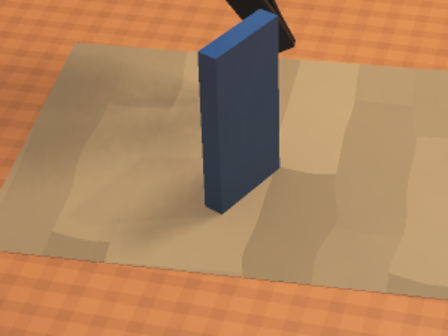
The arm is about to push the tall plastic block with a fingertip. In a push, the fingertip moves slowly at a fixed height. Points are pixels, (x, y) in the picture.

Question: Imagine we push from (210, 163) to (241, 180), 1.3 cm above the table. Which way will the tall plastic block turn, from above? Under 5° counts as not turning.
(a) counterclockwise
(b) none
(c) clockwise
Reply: a
